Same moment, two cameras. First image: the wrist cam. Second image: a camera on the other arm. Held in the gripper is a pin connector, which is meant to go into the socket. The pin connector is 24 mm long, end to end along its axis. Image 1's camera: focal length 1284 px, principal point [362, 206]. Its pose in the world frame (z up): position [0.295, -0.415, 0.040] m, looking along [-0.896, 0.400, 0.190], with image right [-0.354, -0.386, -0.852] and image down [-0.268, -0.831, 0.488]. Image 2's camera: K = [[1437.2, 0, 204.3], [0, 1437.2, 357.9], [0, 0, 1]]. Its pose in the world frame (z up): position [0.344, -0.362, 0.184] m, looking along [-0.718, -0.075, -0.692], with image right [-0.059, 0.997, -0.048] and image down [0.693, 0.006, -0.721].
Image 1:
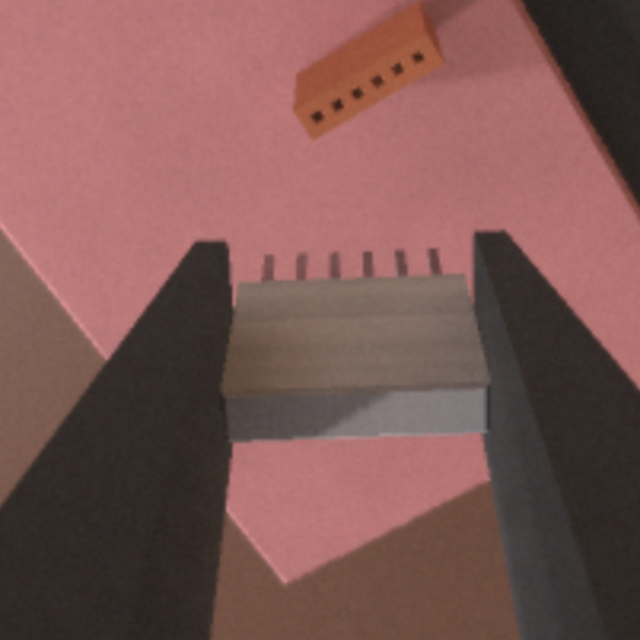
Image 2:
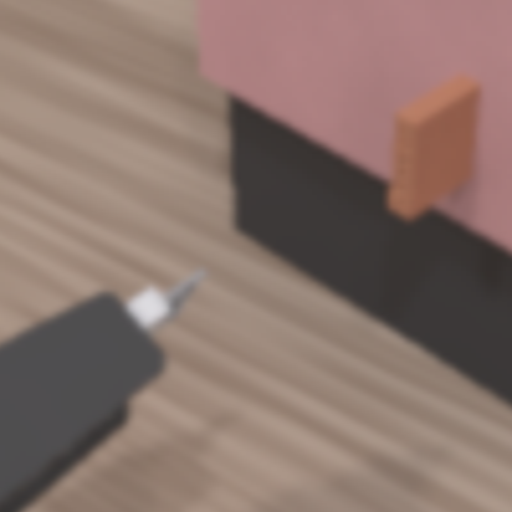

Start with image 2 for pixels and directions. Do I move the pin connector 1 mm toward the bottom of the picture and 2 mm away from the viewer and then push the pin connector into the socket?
No. Roll the pin connector 30 degrees anticlockwise, as seen from its rear end. Then make that move, and guide it straight in.
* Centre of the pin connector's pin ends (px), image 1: [351, 256]
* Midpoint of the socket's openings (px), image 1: [368, 87]
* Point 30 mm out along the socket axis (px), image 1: [375, 193]
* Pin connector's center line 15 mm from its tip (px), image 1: [354, 344]
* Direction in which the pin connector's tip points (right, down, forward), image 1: [-0.02, -0.36, 0.93]
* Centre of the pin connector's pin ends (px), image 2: [190, 293]
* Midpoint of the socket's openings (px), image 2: [402, 167]
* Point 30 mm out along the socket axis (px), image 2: [251, 263]
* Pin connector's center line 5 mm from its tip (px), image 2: [162, 312]
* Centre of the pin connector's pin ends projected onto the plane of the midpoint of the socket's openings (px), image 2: [405, 156]
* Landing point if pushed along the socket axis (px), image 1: [348, 93]
